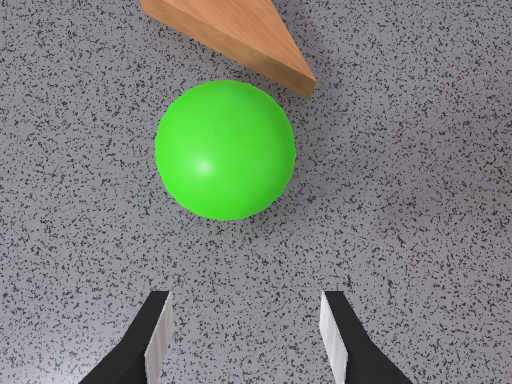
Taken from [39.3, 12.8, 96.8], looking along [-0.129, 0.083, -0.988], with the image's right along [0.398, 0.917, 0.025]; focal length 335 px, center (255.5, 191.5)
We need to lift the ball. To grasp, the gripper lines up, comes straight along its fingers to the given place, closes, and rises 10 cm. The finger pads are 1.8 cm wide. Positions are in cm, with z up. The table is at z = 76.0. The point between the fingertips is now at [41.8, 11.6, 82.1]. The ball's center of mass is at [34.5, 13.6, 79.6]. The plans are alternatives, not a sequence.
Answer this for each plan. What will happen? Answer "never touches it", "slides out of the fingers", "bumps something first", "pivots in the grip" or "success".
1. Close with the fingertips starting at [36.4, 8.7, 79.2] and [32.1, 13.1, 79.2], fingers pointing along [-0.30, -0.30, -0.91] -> bumps something first
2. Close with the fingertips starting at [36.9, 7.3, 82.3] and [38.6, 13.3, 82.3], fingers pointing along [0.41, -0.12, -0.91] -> never touches it
